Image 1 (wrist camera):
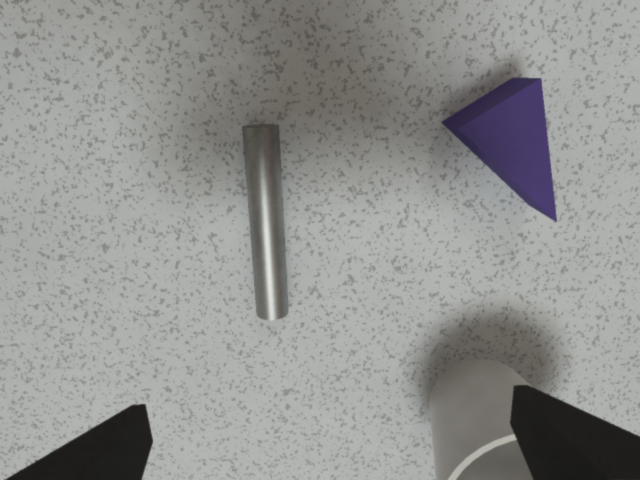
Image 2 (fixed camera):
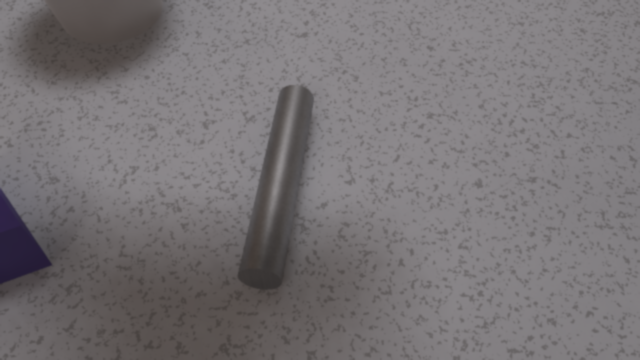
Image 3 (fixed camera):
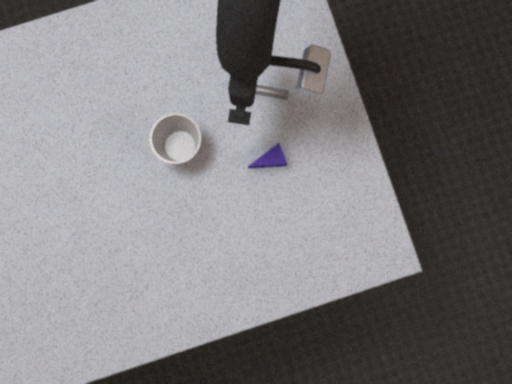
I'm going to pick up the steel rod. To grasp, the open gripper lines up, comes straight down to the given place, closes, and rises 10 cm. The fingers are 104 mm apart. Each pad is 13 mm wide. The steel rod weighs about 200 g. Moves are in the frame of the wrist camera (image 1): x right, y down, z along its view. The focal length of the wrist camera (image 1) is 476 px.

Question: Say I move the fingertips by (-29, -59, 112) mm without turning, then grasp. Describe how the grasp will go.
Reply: It's held firmly, and lifts cleanly.
